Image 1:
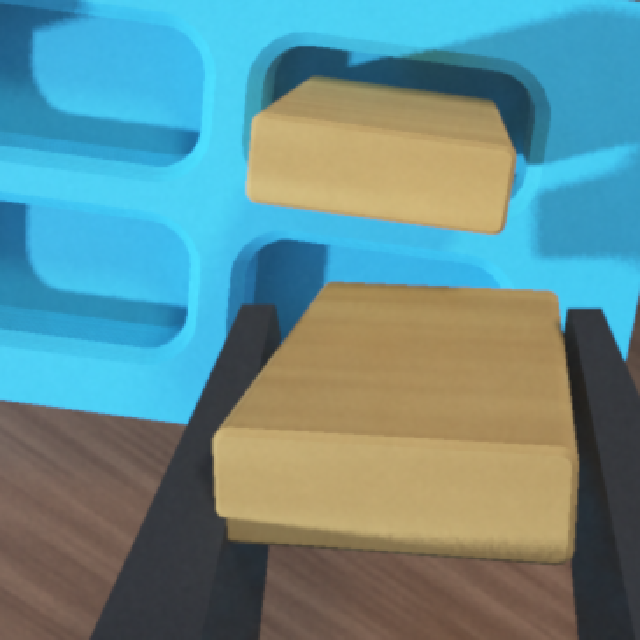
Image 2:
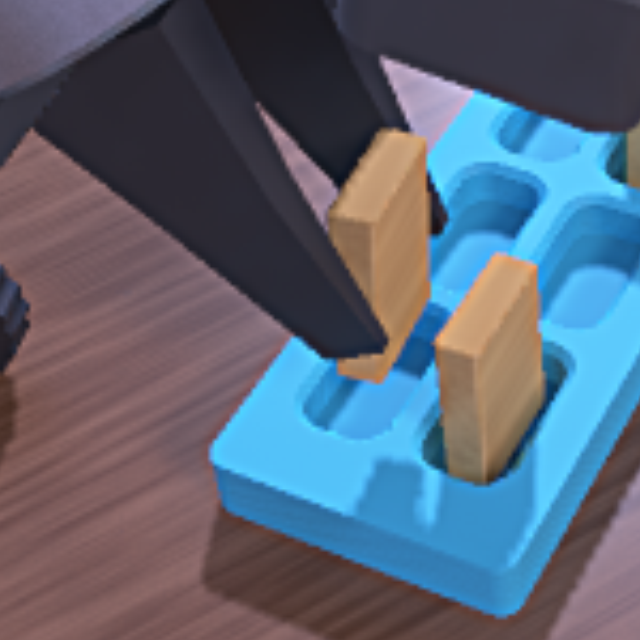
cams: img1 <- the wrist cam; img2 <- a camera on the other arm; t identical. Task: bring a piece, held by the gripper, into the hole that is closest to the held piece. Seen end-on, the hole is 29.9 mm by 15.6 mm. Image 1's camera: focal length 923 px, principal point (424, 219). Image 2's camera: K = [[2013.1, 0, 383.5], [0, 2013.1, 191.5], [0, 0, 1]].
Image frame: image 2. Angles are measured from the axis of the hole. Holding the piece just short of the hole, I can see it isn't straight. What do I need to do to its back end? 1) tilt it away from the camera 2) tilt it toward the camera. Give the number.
2

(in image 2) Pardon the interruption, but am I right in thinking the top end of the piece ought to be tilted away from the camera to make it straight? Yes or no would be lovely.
No

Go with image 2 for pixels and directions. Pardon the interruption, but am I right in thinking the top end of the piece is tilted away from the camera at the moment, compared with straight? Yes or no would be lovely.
Yes

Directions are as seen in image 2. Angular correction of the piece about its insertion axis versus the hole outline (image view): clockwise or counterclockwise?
clockwise

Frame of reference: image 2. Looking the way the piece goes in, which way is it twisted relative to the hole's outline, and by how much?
Counterclockwise, 7°

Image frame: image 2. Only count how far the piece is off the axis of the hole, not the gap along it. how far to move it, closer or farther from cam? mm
farther, 10 mm

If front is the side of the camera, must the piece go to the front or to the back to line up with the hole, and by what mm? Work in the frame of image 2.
To the back, 10 mm.

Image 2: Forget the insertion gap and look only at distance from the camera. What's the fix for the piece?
Move it away from the camera.

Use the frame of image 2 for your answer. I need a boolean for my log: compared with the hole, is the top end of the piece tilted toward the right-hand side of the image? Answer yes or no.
yes

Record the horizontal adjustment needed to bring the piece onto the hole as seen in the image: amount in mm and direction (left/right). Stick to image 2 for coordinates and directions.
2 mm left

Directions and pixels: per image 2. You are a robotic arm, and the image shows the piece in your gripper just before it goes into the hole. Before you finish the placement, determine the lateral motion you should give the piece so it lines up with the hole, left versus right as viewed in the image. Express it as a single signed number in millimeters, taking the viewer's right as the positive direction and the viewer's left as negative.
-2 mm

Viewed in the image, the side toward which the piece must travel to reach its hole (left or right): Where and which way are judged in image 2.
Left
